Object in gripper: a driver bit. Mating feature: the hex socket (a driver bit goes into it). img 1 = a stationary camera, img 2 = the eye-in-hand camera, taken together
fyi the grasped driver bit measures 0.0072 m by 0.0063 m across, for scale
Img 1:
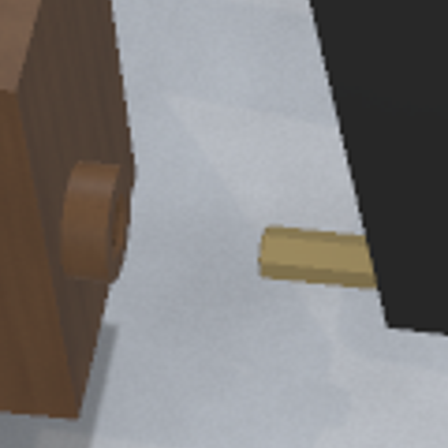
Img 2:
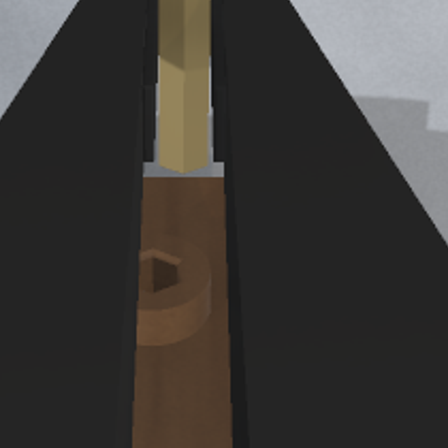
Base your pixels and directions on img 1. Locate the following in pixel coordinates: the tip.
[262, 251]
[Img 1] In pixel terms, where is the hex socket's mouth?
[118, 224]
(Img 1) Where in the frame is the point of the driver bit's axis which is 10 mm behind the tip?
[335, 259]
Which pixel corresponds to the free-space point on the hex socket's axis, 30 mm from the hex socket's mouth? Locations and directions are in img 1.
[335, 246]
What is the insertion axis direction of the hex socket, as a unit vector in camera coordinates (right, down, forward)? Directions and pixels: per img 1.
[-0.99, -0.10, 0.05]
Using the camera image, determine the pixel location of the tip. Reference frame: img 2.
[183, 159]
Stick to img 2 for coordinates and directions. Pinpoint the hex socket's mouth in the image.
[152, 270]
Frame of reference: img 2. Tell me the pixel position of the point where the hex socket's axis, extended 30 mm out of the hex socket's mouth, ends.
[151, 87]
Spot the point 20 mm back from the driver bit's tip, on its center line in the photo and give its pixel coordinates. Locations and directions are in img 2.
[184, 26]
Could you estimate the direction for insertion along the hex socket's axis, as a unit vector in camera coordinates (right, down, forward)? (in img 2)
[-0.01, 0.89, 0.46]
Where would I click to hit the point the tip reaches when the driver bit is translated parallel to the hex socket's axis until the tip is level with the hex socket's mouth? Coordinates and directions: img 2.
[182, 284]
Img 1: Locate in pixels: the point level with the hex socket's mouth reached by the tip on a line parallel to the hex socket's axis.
[111, 236]
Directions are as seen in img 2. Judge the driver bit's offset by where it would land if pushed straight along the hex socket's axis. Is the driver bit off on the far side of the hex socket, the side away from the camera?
No
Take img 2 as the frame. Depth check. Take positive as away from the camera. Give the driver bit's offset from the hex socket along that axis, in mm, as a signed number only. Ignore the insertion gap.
-2.9
